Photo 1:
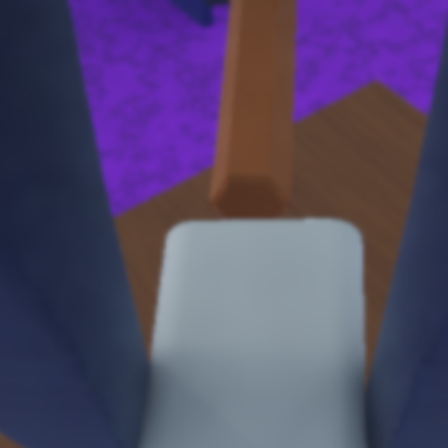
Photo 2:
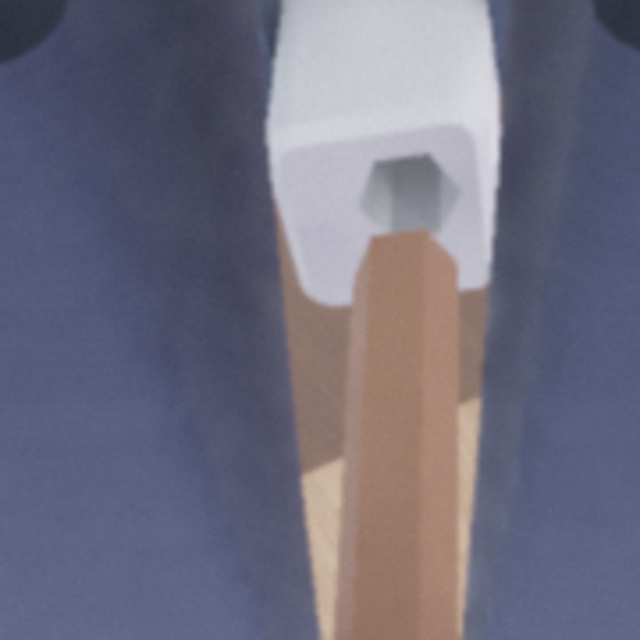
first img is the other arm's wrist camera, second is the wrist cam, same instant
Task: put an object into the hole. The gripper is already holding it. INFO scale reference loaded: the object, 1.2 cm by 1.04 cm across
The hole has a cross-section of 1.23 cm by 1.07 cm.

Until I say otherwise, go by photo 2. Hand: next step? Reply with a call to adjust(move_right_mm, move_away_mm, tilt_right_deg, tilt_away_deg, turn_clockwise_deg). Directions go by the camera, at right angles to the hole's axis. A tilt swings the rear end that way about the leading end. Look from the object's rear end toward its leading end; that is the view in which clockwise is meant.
adjust(0.1, 0.0, 0, -1, 0)
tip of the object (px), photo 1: (249, 206)
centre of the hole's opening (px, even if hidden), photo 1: (245, 264)
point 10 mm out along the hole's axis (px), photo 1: (248, 211)
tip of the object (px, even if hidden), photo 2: (405, 266)
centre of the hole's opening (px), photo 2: (408, 198)
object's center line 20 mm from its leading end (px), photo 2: (401, 404)
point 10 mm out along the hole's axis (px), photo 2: (406, 259)
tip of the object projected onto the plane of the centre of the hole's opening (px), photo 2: (408, 198)
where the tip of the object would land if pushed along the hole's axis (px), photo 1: (245, 264)
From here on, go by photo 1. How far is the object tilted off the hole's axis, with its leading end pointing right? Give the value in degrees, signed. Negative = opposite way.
0.0
